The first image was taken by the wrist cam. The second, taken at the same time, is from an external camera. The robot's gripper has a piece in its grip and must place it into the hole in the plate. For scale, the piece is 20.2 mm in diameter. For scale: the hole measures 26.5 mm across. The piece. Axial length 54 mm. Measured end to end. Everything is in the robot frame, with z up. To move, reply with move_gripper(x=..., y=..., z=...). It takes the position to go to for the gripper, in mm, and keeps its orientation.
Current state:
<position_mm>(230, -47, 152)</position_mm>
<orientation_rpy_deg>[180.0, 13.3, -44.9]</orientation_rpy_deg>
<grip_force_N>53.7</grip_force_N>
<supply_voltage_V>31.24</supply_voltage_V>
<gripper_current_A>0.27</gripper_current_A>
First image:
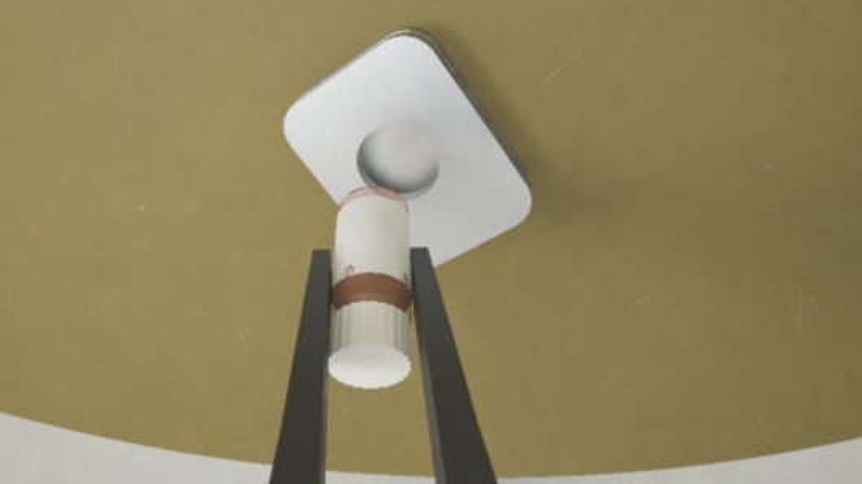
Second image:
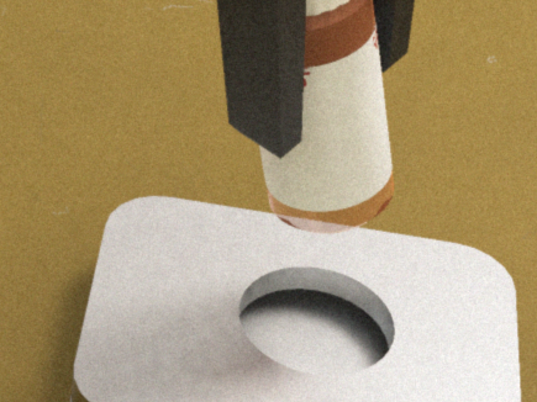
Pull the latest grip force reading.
53.7 N

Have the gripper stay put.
move_gripper(x=230, y=-47, z=152)
